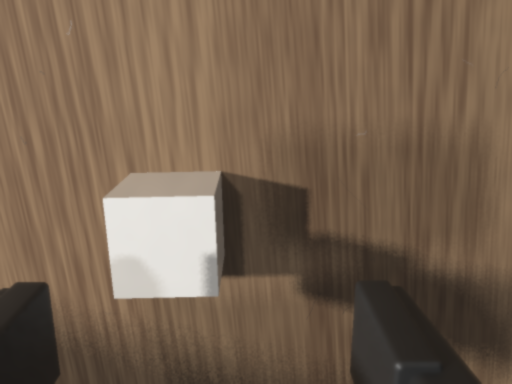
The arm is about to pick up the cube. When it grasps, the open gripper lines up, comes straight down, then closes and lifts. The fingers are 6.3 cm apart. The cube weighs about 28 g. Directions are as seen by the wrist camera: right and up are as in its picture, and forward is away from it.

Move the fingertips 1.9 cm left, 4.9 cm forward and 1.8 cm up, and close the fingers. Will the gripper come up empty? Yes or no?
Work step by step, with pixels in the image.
Open fingertips: (62, 228) and (260, 228)
Their height above the table: 1.9 cm
Way in: clear.
The fingers overlap it by 1.3 cm from their tips.
Width at the pads: 3.1 cm
Once gripped, the pads press on it head-on.
Weight: about 28 g
Center of mass: (171, 230), 0.2 cm horizontally from the middle of where it's gripped
The pads can hold that.
Answer: No

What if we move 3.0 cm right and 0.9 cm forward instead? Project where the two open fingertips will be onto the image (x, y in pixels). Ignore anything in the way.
(200, 318) and (472, 317)

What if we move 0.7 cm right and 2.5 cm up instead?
(89, 211) and (386, 210)

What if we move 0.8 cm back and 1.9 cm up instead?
(38, 243) and (360, 242)
